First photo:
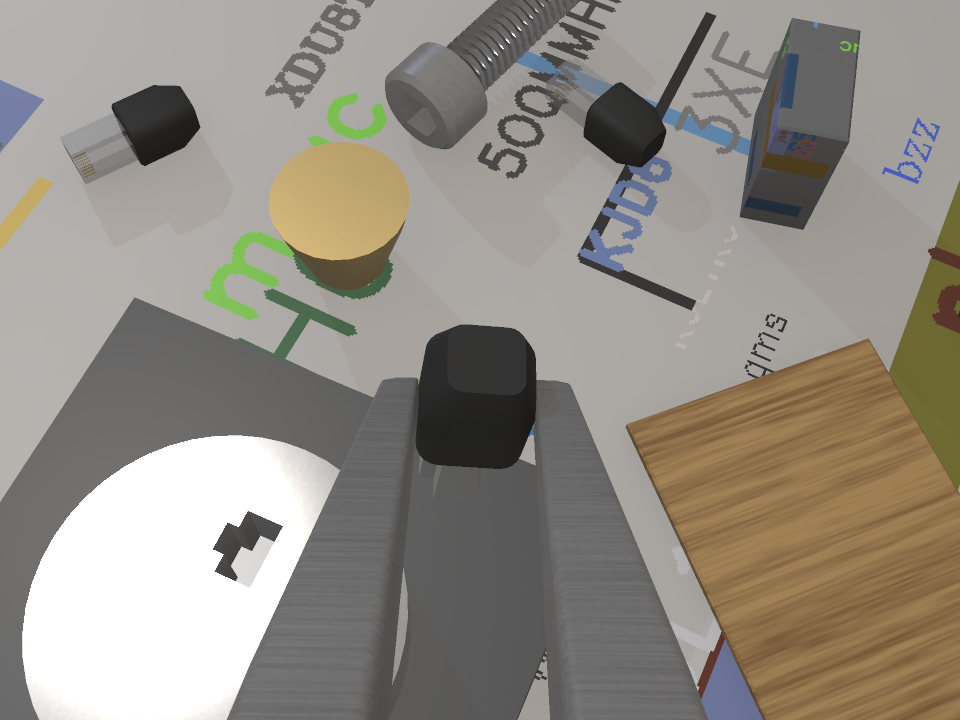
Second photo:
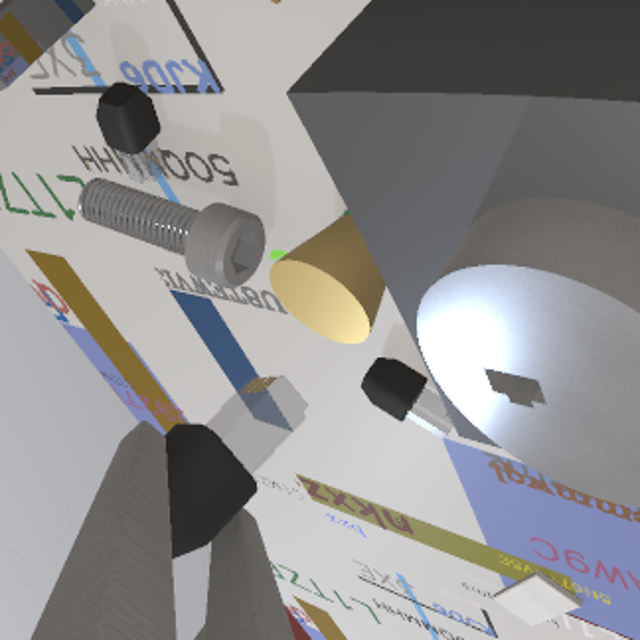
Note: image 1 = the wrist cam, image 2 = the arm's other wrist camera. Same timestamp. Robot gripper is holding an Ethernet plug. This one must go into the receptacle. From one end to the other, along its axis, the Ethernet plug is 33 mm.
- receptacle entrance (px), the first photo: (248, 548)
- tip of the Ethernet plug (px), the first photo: (456, 464)
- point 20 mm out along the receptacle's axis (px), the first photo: (228, 512)
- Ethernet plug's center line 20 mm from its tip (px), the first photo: (473, 405)
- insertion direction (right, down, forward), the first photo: [-0.03, 0.43, 0.90]
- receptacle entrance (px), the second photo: (514, 386)
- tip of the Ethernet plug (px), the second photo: (279, 391)
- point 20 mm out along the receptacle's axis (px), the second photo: (464, 469)
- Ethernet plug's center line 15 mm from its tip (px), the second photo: (217, 455)
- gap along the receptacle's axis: 33 mm
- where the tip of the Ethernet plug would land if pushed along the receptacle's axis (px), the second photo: (382, 251)
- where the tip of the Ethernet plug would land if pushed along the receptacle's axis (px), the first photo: (454, 530)
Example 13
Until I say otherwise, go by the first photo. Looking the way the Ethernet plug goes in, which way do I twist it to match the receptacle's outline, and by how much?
Clockwise, 23°
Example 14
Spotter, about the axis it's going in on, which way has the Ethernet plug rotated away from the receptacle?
Counterclockwise
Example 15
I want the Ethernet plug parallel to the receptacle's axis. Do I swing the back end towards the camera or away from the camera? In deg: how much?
1° towards
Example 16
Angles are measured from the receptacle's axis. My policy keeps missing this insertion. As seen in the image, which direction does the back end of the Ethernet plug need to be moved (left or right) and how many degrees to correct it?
Left, 7 degrees
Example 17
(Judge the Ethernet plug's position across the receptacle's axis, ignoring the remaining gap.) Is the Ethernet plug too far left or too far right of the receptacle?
right
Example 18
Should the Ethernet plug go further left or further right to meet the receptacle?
left
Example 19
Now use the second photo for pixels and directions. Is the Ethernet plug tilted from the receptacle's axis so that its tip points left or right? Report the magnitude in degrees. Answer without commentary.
7° right
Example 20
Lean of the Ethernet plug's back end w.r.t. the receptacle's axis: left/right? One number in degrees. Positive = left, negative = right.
7
